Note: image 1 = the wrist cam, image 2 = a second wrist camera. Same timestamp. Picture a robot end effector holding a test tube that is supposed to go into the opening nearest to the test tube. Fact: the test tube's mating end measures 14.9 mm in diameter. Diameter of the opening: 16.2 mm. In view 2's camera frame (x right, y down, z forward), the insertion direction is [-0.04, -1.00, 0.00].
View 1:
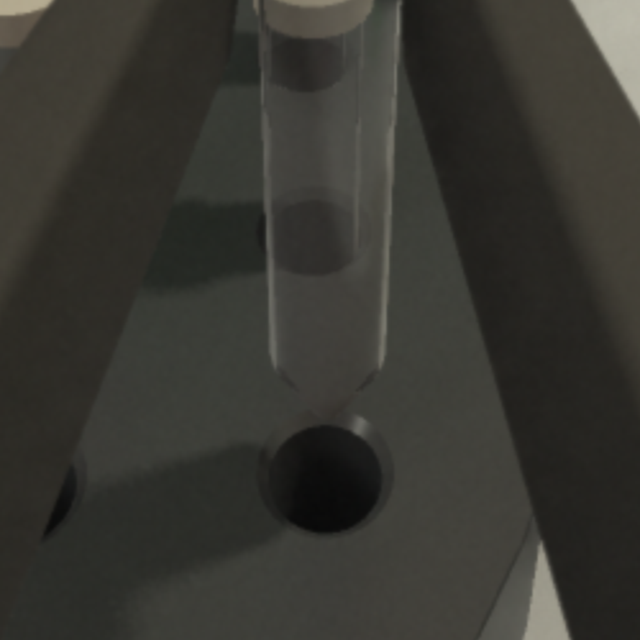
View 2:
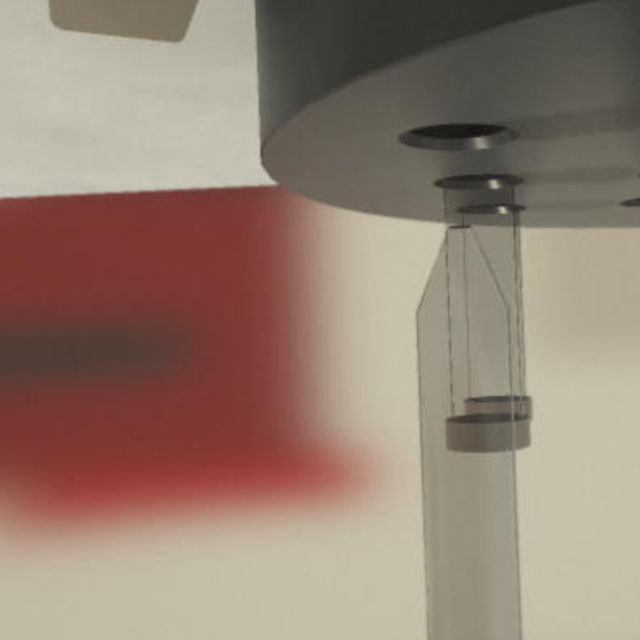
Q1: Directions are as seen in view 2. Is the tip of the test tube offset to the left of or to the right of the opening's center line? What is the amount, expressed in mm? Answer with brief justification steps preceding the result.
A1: Tip at (460, 227), opening at (458, 138)
Gap along the axis ≈ 14.2 mm
Pushed straight in, it lands at (456, 138)
Its miss has a component of 1.8 px left
Scale that way ≈ 6.26 px/mm
Offset = 1.8 / 6.26 = 0.3 mm
Answer: 0.3 mm left
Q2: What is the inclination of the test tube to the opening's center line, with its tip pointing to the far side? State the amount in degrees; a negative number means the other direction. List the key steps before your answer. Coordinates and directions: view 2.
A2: If it were straight, the test tube would be seen about 83° from end-on
It's seen about 81° from end-on
Its rear end leans 83 - 81 = 2° to the near side, so its tip points to the far side
Answer: +2
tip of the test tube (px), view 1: (327, 407)
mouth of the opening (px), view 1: (325, 470)
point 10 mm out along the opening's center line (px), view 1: (325, 426)
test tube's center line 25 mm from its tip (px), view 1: (328, 289)
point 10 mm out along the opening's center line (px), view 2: (460, 200)
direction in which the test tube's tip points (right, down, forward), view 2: [-0.04, -1.00, 0.03]
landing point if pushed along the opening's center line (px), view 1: (327, 470)
